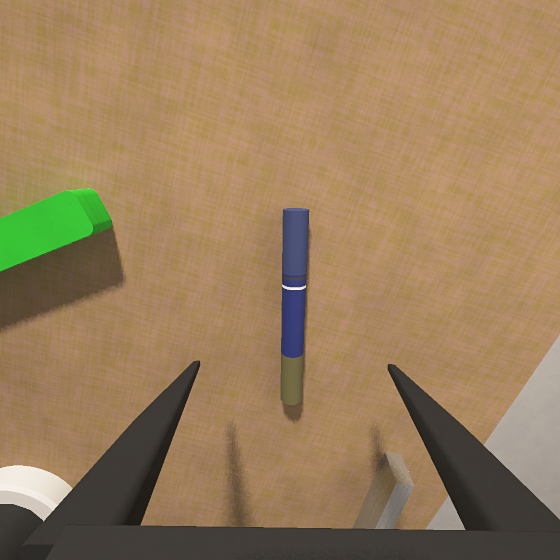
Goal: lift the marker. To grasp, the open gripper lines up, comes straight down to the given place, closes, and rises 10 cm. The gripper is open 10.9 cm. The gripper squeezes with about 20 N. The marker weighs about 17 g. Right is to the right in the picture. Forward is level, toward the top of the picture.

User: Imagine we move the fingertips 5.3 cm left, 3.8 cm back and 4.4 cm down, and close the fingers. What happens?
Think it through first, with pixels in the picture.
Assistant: Open fingertips: (148, 373) and (293, 375)
Their height above the table: 0.3 cm
Way in: a finger hits the marker at (293, 387).
Answer: A finger hits the marker on the way in.
